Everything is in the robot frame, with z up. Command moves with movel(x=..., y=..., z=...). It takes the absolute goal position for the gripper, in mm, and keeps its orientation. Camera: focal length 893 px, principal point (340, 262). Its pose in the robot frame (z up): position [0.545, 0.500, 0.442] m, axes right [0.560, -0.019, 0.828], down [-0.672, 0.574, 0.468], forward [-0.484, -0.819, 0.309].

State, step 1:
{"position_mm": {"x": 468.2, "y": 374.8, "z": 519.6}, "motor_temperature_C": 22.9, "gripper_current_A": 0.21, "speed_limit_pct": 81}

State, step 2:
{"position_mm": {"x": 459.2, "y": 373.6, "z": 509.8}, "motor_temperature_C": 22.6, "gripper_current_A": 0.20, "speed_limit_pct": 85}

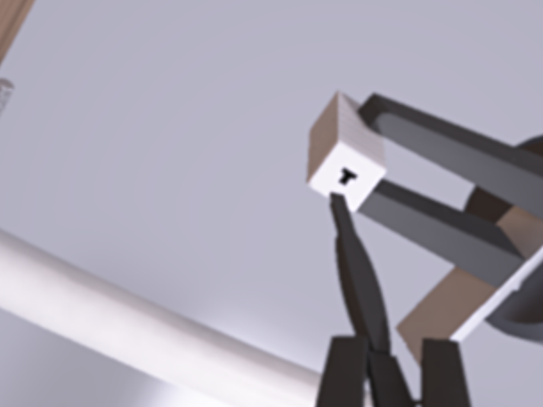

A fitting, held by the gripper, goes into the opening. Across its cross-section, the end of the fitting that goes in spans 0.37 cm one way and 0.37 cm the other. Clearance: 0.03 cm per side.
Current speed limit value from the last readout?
85%

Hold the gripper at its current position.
movel(x=459.2, y=373.6, z=509.8)
